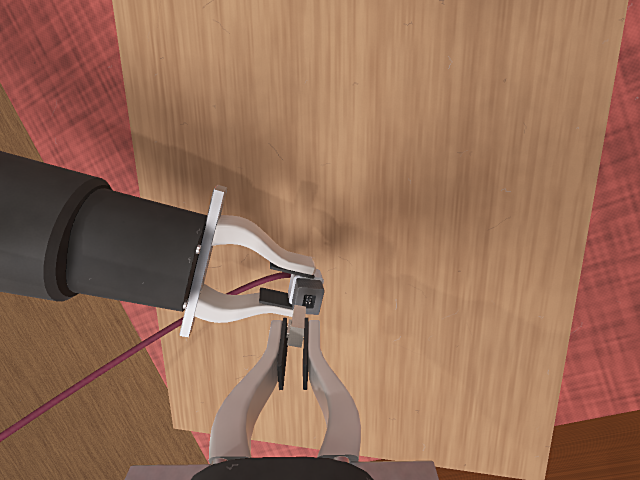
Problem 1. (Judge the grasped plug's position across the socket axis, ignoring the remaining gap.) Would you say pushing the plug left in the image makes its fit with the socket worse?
Yes
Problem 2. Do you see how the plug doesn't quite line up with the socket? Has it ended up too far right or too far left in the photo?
It's ended up too far left.
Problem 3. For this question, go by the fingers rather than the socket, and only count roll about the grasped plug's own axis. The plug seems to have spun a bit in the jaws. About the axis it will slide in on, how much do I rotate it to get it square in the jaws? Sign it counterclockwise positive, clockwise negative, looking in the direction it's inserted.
11°
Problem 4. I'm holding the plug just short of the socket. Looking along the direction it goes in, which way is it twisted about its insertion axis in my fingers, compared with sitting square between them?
Clockwise
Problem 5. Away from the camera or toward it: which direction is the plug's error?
Toward the camera.
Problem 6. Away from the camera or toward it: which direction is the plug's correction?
Away from the camera.
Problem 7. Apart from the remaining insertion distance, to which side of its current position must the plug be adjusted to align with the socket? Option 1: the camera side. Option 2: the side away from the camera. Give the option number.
2
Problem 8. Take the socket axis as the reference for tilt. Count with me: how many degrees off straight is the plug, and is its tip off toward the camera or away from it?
10 degrees, away from the camera.
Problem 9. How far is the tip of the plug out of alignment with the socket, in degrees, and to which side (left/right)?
7 degrees, right
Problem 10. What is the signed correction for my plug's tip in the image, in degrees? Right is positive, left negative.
-7°
